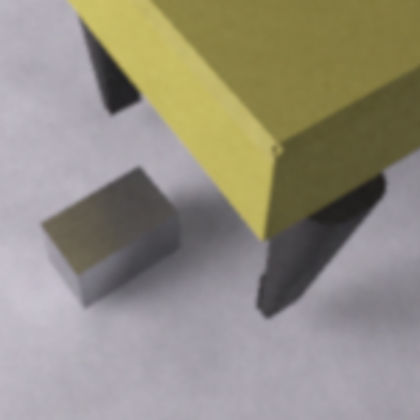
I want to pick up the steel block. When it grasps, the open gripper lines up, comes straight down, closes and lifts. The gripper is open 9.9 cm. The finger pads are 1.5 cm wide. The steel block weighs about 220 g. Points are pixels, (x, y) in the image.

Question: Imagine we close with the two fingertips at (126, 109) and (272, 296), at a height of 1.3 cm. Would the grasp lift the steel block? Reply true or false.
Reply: false
